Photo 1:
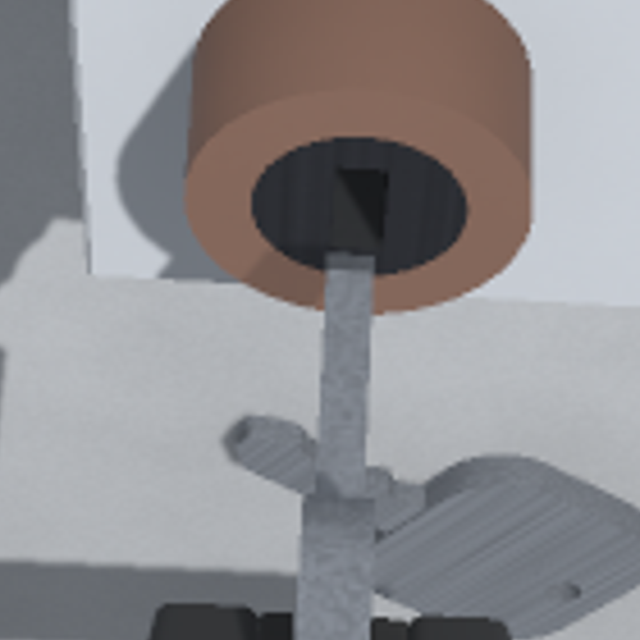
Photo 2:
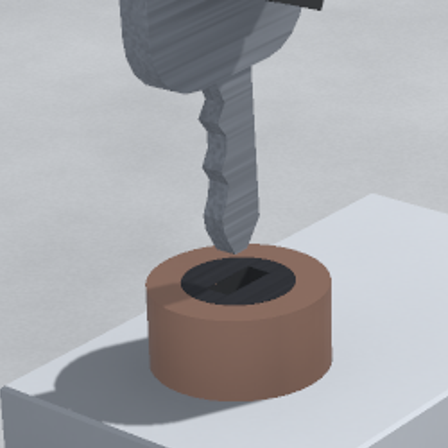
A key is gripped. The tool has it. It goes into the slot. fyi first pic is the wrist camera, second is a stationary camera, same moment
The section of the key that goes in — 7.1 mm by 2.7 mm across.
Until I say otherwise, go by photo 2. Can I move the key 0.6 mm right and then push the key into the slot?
Yes. It's already straight, so go ahead.
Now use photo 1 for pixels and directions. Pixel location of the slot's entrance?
(359, 209)
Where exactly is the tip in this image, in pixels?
(350, 265)
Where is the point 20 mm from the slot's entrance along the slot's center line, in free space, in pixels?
(352, 488)
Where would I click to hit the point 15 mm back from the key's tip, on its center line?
(340, 479)
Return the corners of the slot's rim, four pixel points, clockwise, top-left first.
(336, 166), (389, 170), (381, 249), (331, 246)
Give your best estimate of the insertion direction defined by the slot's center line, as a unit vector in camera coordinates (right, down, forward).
[-0.01, -0.88, 0.47]
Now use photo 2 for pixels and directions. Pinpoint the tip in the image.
(231, 248)
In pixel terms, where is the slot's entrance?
(238, 280)
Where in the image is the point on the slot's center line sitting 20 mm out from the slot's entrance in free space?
(232, 113)
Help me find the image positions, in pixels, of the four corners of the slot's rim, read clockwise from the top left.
(206, 288), (248, 266), (269, 273), (227, 295)
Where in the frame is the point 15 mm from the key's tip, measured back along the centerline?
(224, 123)
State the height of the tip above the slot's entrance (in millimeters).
4.0
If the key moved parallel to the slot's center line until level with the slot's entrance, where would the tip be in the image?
(232, 281)
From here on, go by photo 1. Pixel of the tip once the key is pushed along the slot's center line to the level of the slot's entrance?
(351, 212)
